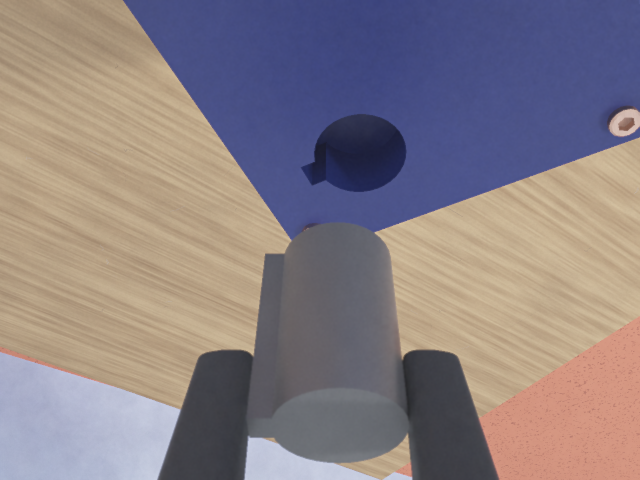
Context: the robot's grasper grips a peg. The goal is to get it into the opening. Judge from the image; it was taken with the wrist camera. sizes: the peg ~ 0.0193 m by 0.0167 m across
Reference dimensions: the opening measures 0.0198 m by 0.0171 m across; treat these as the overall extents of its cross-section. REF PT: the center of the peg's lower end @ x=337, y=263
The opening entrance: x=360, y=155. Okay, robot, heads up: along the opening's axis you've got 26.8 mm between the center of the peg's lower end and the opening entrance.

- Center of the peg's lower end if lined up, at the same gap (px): x=366, y=253
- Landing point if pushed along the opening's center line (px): x=335, y=164
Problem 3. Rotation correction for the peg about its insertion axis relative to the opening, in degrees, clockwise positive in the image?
-25.8
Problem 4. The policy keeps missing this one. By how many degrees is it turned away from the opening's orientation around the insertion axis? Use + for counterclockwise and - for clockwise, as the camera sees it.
-25.8°
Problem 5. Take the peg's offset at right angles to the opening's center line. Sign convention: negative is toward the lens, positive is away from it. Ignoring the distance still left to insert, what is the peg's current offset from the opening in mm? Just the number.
1.9
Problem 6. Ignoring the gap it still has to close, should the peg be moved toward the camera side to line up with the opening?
Yes
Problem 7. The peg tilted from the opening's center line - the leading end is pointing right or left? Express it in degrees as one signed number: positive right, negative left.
0.0
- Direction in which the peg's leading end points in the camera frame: [0.00, -0.67, 0.74]
